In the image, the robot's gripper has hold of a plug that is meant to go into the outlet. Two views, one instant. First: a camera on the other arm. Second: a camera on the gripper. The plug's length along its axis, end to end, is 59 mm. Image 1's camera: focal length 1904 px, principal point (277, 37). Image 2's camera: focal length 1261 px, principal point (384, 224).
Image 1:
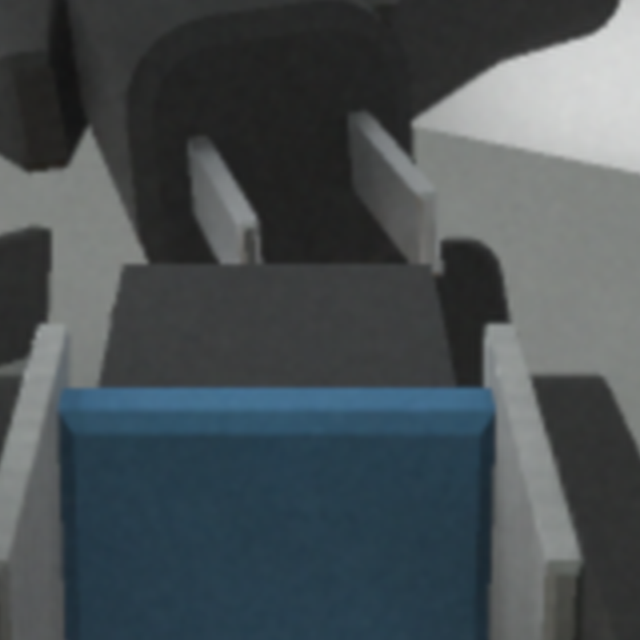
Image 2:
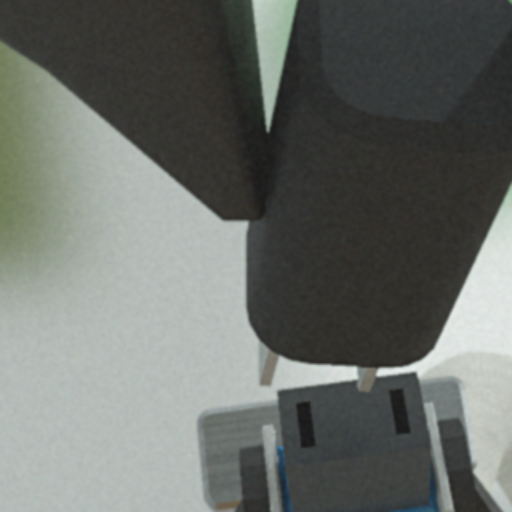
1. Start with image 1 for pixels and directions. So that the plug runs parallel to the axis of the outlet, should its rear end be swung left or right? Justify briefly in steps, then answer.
Tip at (342, 251)
50 mm back along its center line: (202, 48)
If it were straight, that would be at (324, 51)
The difference has a component of 121.2 px left
At about 10.7 px/mm, that's 121.2 / 10.7 = 11.3 mm
Its rear end leans asin(11.3 / 50) = 13° that way, so its tip points right
Answer: right
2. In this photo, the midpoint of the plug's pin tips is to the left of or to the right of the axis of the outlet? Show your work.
Tip at (342, 251), outlet at (277, 348)
Gap along the axis ≈ 10.3 mm
Pushed straight in, it lands at (347, 312)
Its miss has a component of 71.9 px right
Scale that way ≈ 15.76 px/mm
Offset = 71.9 / 15.76 = 4.6 mm
Answer: right
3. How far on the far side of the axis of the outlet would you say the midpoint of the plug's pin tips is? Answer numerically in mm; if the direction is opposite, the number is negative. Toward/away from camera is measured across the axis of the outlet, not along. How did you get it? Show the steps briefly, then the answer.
Tip at (342, 251), outlet at (277, 348)
Gap along the axis ≈ 10.3 mm
Pushed straight in, it lands at (347, 312)
Its miss has a component of 32.8 px to the near side
Scale that way ≈ 14.54 px/mm
Offset = 32.8 / 14.54 = 2.3 mm
Answer: -2.3
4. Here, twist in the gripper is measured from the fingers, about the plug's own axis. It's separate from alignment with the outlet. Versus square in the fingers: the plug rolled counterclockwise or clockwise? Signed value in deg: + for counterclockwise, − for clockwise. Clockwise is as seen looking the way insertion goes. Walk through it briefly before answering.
Across its tip, its midline runs from (241, 268) to (440, 234)
Square in the fingers, that would run from (241, 274) to (440, 228)
So it's rolled about 3° counterclockwise
Answer: 3
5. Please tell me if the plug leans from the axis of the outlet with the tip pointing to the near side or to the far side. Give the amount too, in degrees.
far side, 1°
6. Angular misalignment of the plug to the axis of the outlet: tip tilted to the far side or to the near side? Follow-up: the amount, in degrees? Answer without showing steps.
far side, 1°
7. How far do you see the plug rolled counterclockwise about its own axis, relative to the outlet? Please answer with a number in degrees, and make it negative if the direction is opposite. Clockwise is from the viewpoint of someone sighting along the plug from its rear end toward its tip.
-5
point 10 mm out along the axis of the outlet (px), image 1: (277, 286)
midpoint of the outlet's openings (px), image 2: (352, 417)
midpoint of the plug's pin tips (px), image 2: (313, 369)
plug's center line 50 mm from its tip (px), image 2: (401, 105)
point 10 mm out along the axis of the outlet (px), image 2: (350, 382)
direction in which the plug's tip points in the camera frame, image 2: [-0.21, 0.60, 0.77]
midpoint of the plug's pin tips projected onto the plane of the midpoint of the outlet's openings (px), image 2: (317, 406)
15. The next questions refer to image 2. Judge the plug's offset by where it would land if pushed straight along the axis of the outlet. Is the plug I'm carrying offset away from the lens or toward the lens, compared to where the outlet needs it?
It's offset away from the lens.
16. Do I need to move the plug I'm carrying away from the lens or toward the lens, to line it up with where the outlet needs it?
I need to move it toward the lens.
